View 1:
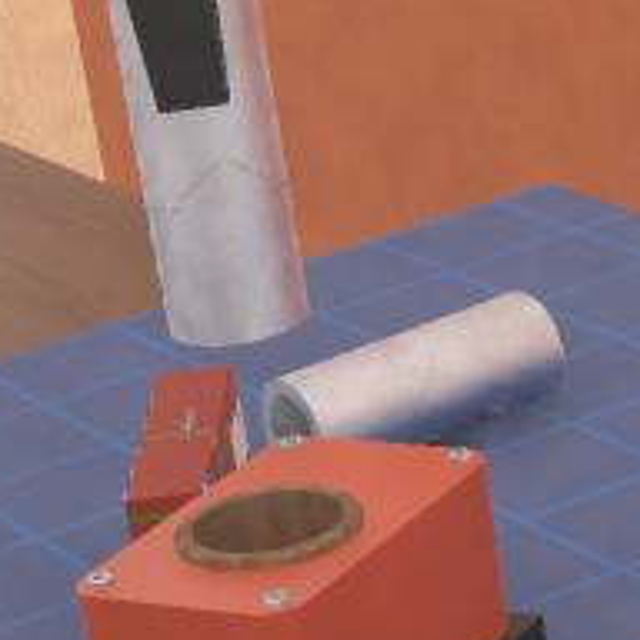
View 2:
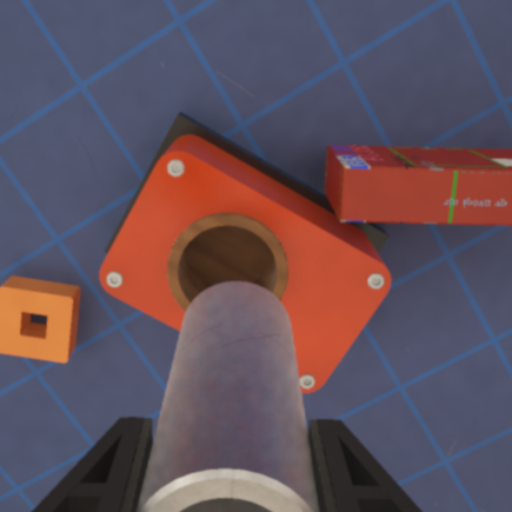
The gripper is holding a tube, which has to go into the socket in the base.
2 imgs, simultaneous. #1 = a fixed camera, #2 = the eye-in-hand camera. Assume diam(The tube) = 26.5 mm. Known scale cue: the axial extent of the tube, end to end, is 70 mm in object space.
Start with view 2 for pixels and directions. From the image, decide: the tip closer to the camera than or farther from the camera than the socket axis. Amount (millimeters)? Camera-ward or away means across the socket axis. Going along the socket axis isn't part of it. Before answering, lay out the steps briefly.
View 2: tip at (236,332), socket at (227,273)
View 1: tip at (239,320), socket at (267,521)
Let g be the gap along the axis, d the offset away from view 2's camera, and s the offset to the right in view 2
s ≈ 3.5 mm
In view 2 it looks 14.0 mm out along the axis: 0.34 g + 0.94 d - 0.03 s = 14.0
In view 1 it looks 37.6 mm out along the axis: 0.93 g - 0.07 d + 0.36 s = 37.6
Solving: g = 39.1 mm, d = 0.8 mm
Answer: Farther, 0.8 mm

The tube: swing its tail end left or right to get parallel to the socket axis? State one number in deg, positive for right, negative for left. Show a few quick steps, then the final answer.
Tip at (236,332)
50 mm back along its center line: (230,462)
If it were straight, that would be at (230,462)
The difference has a component of 0.0 px right
At about 6.05 px/mm, that's 0.0 / 6.05 = 0.0 mm
Its tail end leans asin(0.0 / 50) = 0° that way
Answer: 0

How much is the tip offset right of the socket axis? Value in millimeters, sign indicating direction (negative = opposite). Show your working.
Tip at (236,332), socket at (227,273)
Gap along the axis ≈ 39.1 mm
Pushed straight in, it lands at (239,276)
Its miss has a component of 11.7 px right
Scale that way ≈ 3.33 px/mm
Offset = 11.7 / 3.33 = 3.5 mm
Answer: 3.5

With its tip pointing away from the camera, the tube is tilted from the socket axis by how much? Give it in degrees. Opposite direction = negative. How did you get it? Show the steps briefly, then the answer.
If it were straight, the tube would be seen about 25° from end-on
It's seen about 25° from end-on
Its tail end leans 25 - 25 = 0°
Answer: 0
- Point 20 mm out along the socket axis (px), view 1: (250,423)
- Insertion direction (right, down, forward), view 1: [0.13, 0.87, 0.47]
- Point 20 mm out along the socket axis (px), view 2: (225,298)
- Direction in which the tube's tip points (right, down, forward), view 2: [0.01, -0.30, 0.95]
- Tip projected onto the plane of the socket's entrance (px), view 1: (273,513)

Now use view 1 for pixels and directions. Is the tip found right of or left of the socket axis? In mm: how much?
Right, 1.4 mm
